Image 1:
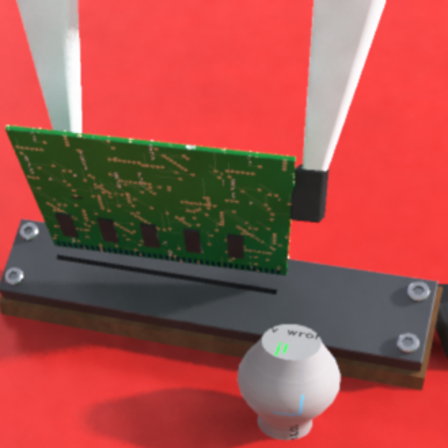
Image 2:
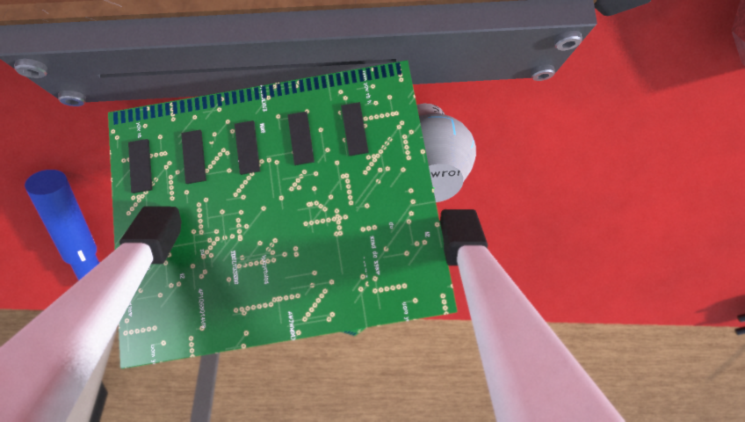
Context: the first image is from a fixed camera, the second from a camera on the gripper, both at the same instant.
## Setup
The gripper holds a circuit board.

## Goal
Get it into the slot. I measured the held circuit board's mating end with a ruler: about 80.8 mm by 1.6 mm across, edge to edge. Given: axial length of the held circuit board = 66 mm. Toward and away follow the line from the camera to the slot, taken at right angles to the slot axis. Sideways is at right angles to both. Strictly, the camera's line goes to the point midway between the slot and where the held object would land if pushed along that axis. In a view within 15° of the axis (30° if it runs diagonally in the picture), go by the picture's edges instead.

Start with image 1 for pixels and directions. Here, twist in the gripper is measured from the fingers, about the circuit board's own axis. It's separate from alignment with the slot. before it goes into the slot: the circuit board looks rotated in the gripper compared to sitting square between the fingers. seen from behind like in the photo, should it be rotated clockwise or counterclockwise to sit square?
clockwise

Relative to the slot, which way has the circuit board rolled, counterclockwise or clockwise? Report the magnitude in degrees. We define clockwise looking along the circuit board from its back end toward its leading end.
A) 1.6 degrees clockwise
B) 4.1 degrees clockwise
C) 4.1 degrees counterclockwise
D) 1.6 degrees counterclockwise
C

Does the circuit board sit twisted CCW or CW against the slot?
It sits twisted 4.1° CCW.

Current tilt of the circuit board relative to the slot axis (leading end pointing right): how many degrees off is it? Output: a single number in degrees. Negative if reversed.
-5.3

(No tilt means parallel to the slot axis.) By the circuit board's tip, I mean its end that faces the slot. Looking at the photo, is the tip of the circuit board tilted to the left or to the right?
To the left.
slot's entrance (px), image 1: (162, 273)
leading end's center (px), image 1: (168, 258)
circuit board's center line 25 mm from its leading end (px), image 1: (161, 220)
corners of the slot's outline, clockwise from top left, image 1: (60, 255), (273, 288), (271, 294), (59, 259)
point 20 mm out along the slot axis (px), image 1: (151, 246)
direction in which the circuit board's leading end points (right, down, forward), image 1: [0.10, 0.32, 0.94]
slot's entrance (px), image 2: (249, 68)
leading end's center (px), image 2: (258, 87)
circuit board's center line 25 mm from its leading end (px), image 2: (269, 176)
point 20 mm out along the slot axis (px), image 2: (251, 137)
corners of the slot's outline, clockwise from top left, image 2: (102, 74), (391, 59), (390, 62), (105, 77)
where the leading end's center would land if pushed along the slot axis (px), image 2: (257, 62)
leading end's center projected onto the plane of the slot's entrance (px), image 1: (172, 268)
